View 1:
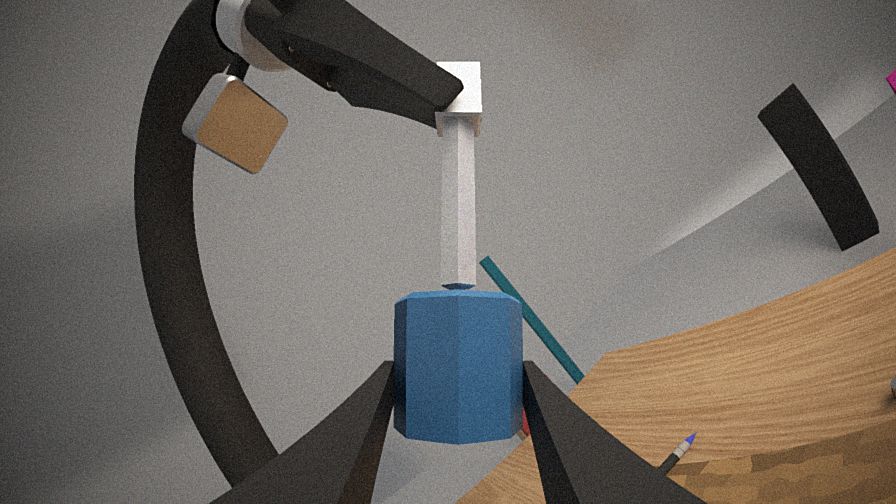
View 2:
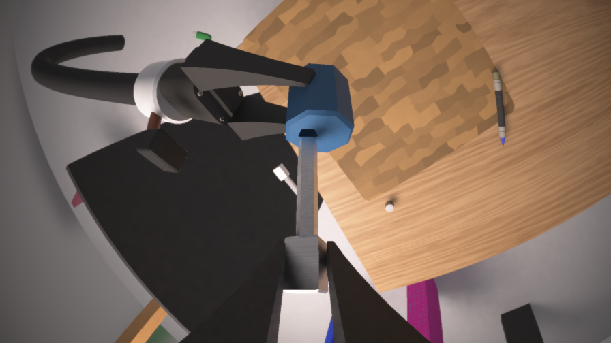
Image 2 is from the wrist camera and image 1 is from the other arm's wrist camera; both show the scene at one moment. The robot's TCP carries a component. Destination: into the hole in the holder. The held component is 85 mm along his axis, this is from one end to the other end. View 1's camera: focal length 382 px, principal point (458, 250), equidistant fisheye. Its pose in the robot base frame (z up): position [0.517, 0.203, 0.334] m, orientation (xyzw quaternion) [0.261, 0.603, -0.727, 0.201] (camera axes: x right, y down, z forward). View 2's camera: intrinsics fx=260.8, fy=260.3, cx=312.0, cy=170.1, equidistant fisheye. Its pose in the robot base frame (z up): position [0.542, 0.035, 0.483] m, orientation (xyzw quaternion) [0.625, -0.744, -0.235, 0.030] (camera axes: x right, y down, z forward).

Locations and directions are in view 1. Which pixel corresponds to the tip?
(458, 287)
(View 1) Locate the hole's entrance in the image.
(447, 295)
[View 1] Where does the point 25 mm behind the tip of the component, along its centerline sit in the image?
(458, 212)
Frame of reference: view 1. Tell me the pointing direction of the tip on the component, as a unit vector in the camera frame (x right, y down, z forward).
[0.00, 0.97, -0.25]
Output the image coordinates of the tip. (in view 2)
(307, 141)
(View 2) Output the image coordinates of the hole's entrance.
(308, 134)
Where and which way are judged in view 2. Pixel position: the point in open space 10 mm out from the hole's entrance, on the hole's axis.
(307, 148)
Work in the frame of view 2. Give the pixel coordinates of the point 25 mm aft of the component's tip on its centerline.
(307, 178)
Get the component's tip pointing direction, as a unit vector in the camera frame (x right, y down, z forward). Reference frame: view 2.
[0.00, -0.86, 0.50]
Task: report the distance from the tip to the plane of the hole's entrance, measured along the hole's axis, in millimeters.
2.4 mm
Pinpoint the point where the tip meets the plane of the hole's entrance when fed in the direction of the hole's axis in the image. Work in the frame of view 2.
(307, 137)
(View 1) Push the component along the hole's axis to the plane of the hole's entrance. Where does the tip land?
(458, 295)
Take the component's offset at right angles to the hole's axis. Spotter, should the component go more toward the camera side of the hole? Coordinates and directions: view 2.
Yes
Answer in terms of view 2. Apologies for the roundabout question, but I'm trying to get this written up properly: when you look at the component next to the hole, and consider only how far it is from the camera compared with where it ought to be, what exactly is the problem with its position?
It's too far from the camera
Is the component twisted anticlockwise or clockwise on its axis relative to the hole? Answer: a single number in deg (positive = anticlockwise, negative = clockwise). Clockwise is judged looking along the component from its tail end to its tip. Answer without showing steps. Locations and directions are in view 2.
0
